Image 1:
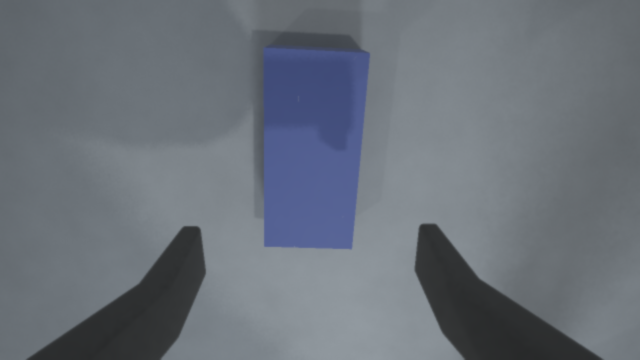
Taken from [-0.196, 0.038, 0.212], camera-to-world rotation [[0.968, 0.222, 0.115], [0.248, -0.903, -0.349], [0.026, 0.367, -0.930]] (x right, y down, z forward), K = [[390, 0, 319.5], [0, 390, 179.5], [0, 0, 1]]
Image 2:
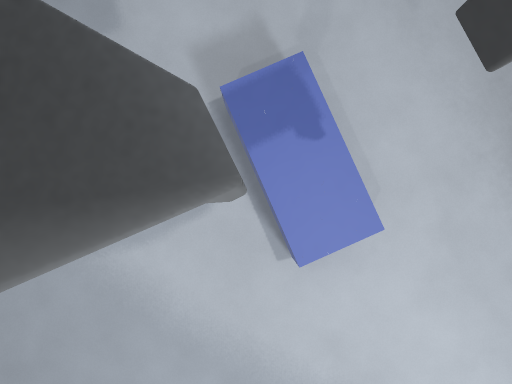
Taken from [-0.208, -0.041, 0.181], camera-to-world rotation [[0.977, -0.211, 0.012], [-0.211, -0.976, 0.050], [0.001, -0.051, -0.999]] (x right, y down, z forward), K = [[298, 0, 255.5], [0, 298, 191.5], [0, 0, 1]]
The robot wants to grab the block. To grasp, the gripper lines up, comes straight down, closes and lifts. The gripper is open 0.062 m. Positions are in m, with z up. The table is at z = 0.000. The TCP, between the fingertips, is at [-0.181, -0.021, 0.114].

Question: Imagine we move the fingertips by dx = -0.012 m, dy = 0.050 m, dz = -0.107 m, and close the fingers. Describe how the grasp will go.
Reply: It's held firmly, and lifts cleanly.

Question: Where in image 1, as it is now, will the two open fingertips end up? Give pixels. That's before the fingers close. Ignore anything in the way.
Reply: [247, 46] and [372, 46]

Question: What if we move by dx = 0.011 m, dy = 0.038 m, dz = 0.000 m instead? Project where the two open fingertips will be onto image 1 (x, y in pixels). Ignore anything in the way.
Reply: [268, 136] and [505, 135]

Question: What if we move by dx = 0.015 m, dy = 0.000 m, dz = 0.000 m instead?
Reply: [254, 261] and [463, 259]

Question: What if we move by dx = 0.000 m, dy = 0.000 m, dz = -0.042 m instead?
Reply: [230, 193] and [389, 192]

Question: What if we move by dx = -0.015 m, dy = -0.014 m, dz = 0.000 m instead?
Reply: [147, 280] and [355, 277]
